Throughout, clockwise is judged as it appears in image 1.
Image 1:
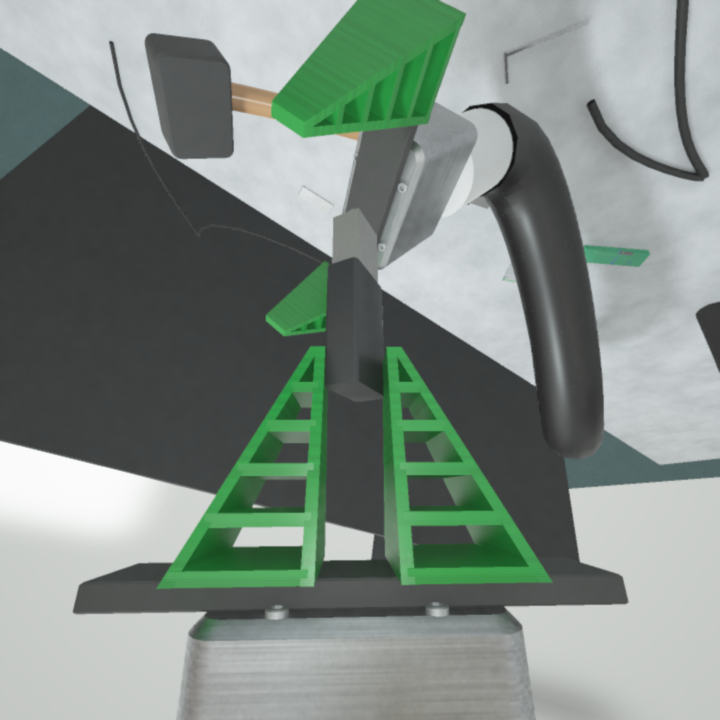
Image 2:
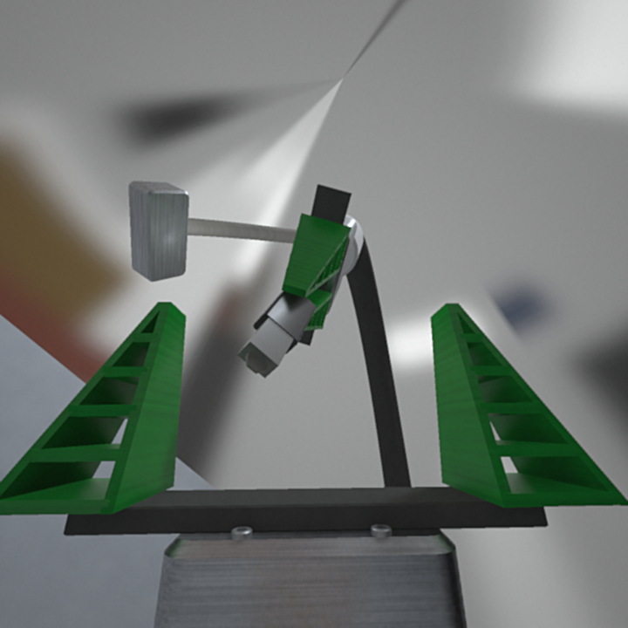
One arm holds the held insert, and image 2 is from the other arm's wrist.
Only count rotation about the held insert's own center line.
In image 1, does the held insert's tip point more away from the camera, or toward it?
away

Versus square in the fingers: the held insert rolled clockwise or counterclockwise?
counterclockwise
